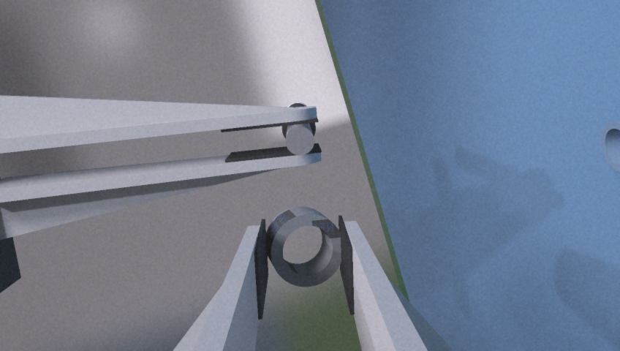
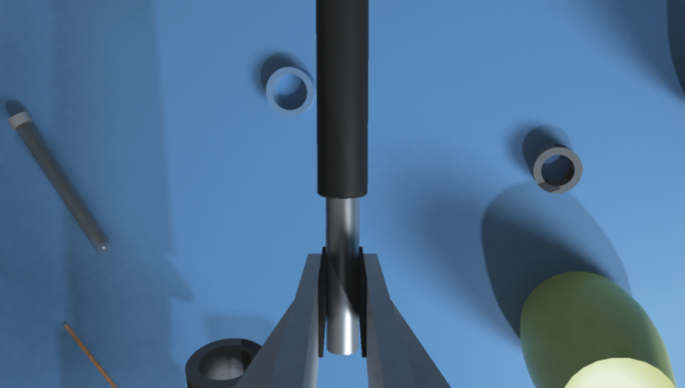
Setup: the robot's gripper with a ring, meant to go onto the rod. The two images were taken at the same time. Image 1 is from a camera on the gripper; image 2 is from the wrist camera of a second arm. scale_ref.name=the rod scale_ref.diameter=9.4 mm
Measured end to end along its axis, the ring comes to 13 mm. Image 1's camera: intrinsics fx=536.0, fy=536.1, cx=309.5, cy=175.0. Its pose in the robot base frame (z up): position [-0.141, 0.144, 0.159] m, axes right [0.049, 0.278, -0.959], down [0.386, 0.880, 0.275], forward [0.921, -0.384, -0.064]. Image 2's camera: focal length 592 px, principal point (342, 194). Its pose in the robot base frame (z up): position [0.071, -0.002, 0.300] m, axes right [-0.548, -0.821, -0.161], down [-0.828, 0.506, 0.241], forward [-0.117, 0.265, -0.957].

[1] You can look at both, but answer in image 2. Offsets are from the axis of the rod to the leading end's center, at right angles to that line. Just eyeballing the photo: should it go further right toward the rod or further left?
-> It should go further right.
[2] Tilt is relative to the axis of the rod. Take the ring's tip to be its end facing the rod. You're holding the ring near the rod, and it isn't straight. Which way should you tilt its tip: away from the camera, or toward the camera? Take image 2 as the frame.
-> away
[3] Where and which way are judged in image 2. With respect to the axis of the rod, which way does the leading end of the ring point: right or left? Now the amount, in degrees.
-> Left, 2°
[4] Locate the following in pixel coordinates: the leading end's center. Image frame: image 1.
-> (299, 240)
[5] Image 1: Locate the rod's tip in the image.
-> (299, 141)
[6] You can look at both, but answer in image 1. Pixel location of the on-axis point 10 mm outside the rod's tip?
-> (300, 144)
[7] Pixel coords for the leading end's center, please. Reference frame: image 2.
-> (226, 361)
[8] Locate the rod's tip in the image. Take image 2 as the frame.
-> (342, 347)
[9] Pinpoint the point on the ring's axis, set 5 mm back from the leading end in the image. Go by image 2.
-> (228, 376)
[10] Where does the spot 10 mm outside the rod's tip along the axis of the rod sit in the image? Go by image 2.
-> (342, 380)
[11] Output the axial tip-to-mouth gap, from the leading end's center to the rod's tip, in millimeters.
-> 2.5 mm
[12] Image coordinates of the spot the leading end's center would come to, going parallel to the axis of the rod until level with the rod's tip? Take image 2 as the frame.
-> (226, 353)
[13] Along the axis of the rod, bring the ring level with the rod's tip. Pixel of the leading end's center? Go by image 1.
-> (299, 238)
